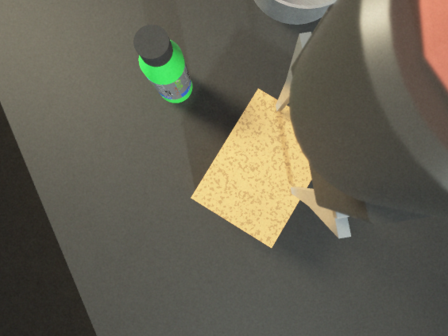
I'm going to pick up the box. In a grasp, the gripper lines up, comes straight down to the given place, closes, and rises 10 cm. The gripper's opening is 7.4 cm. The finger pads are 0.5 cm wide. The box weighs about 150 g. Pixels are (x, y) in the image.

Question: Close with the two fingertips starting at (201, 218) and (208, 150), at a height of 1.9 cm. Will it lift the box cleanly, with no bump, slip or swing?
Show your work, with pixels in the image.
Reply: Way in: clear.
The fingers overlap it by 3.2 cm from their tips.
They meet a corner or a slope.
That's too steep for friction to hold.
Answer: No
